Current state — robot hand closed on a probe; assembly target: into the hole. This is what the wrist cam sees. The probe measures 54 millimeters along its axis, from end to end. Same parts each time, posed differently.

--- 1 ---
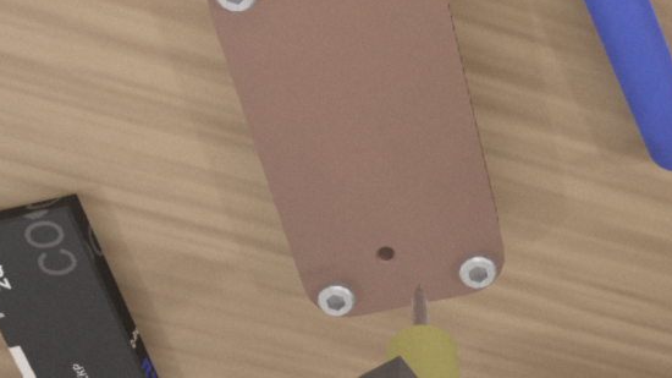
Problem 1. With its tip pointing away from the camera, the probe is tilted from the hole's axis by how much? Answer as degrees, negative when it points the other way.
0
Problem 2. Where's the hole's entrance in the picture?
(386, 255)

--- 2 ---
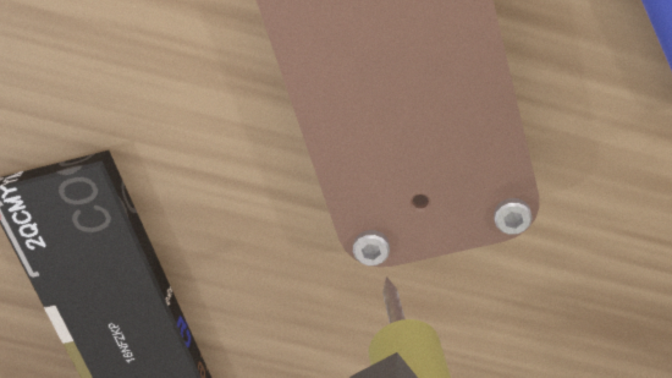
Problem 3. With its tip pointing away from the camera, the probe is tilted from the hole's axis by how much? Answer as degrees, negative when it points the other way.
-2
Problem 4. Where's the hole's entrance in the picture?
(420, 202)

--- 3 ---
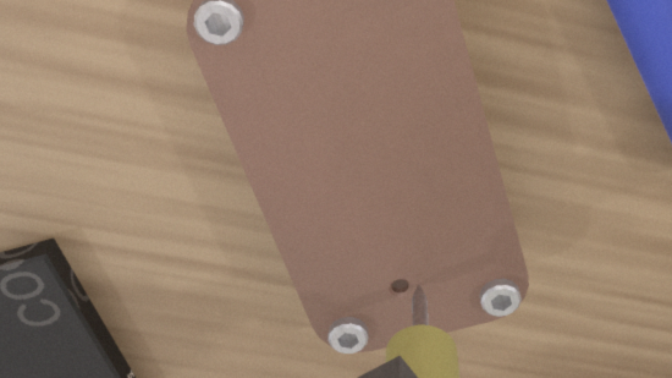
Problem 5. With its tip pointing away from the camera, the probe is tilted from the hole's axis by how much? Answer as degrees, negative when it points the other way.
4
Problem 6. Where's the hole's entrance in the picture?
(400, 287)

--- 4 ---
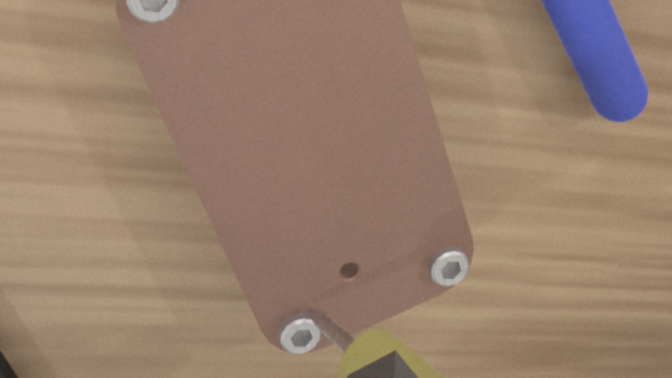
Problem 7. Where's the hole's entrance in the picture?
(349, 272)

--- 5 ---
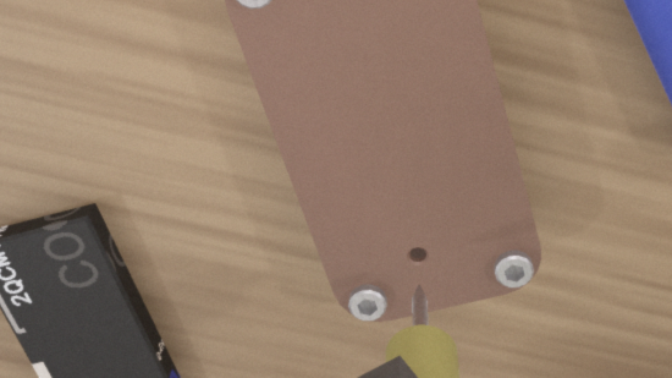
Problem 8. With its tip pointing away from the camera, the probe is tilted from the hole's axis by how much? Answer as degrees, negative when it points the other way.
0
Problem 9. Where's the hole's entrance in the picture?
(417, 256)

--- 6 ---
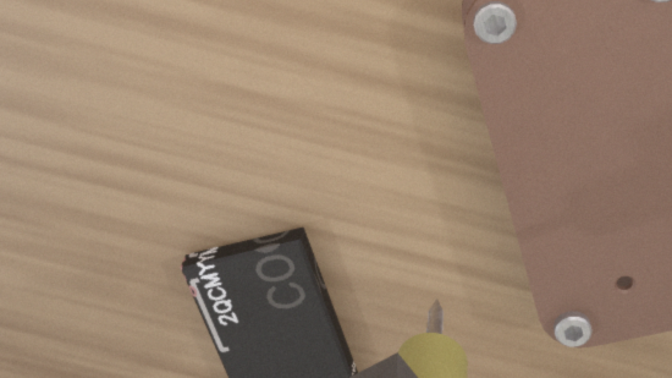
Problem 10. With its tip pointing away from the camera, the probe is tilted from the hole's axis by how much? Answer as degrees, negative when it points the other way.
3
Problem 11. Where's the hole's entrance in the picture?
(625, 284)

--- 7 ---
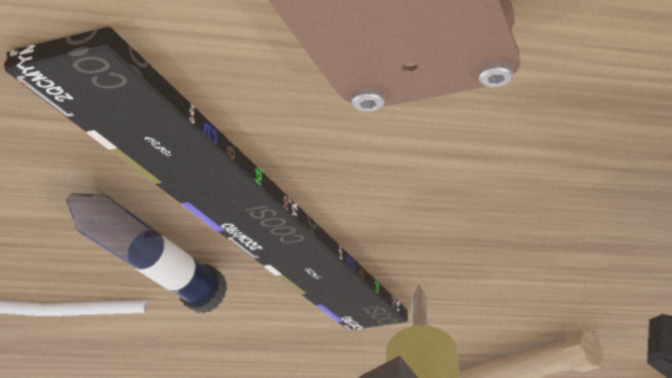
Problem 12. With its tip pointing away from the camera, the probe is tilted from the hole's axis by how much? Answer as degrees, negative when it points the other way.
34
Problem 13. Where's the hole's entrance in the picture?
(410, 68)

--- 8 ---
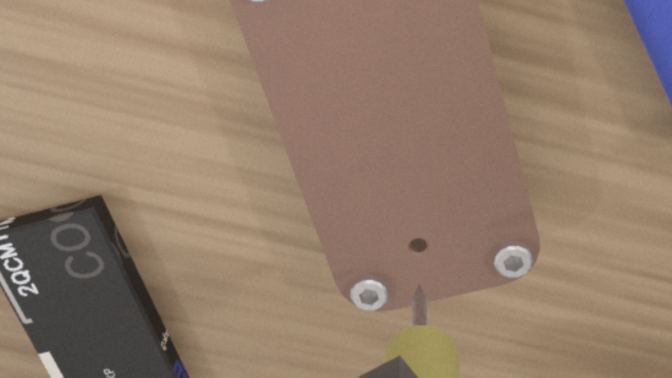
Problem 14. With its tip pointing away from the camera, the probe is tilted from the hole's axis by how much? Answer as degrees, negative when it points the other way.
0
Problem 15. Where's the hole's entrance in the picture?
(418, 246)
